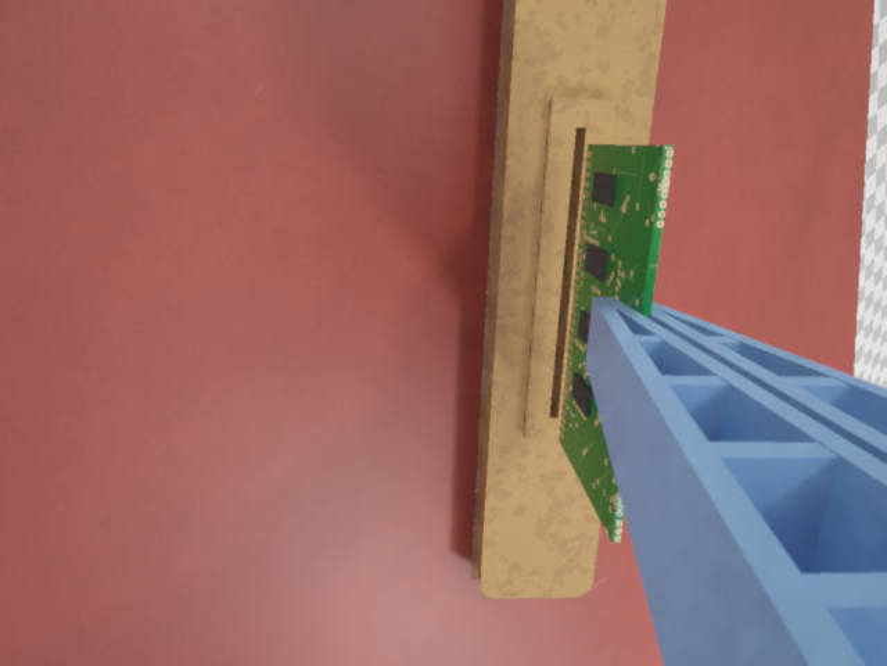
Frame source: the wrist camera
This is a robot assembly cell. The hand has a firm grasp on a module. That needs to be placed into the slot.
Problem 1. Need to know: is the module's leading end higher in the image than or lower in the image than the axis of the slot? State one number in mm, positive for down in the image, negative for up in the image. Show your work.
Leading end at (575, 303), slot at (566, 283)
Gap along the axis ≈ 6.2 mm
Pushed straight in, it lands at (568, 296)
Its miss has a component of 13.3 px down in the image
Scale that way ≈ 4.16 px/mm
Offset = 13.3 / 4.16 = 3.2 mm
=> 3.2
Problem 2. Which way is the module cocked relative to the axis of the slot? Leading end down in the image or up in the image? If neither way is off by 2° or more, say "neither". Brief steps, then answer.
Leading end at (575, 303)
10 mm back along its center line: (588, 315)
If it were straight, that would be at (588, 315)
The difference has a component of 0.2 px up in the image
At about 4.59 px/mm, that's 0.2 / 4.59 = 0.0 mm
Its back end leans asin(0.0 / 10) = 0° that way
=> neither
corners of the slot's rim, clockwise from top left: (575, 130), (586, 131), (558, 415), (549, 415)
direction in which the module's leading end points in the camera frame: [-0.06, -0.29, 0.95]
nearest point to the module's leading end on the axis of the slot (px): (573, 289)
